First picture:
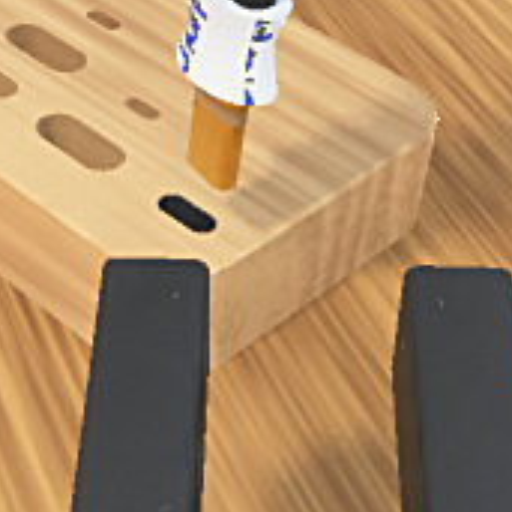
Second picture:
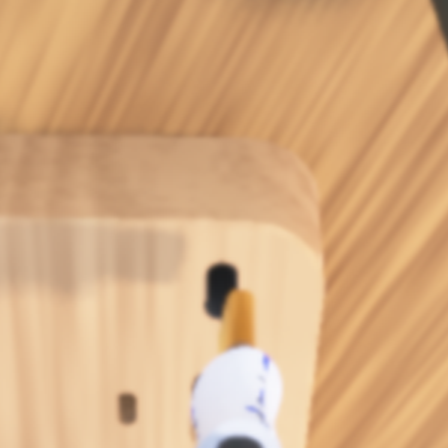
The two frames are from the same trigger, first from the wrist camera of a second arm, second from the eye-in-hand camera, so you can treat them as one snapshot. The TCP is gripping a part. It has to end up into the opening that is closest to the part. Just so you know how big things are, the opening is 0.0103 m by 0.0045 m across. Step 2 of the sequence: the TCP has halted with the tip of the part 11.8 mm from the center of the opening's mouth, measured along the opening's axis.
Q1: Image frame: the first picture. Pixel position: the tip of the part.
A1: (211, 172)

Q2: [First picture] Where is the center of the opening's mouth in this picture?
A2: (187, 213)

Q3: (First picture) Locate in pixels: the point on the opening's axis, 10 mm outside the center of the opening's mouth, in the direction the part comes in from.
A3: (191, 159)

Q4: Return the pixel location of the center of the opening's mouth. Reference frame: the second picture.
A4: (221, 291)

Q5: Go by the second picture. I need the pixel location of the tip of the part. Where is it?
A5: (236, 315)

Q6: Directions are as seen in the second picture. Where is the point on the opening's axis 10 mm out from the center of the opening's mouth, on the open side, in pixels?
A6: (221, 337)

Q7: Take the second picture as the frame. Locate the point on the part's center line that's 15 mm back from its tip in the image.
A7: (235, 388)

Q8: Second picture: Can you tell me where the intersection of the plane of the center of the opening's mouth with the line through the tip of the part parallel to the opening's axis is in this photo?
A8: (236, 261)

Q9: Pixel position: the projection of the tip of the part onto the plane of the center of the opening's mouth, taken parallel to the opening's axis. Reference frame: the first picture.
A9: (204, 236)

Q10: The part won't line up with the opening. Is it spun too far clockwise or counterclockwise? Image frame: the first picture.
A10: It's spun 10° too far clockwise.

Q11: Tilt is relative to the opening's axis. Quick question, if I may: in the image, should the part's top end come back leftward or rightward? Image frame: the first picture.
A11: It should come back 2° leftward.

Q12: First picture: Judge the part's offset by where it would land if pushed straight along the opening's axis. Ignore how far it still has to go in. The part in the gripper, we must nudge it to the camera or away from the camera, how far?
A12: Away from the camera, 5.0 mm.
